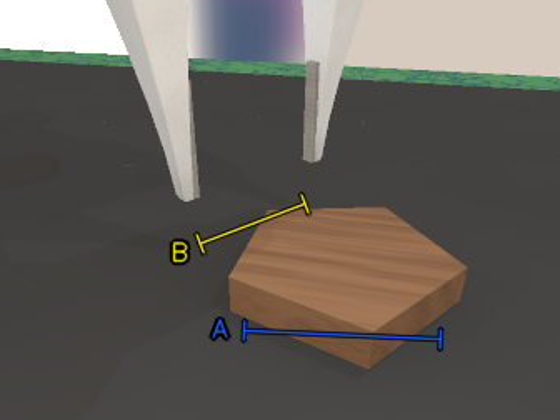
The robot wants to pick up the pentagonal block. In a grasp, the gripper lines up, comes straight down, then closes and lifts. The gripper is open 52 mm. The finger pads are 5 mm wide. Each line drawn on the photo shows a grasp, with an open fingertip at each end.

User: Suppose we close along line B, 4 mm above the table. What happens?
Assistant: The fingers miss it, and close on air.
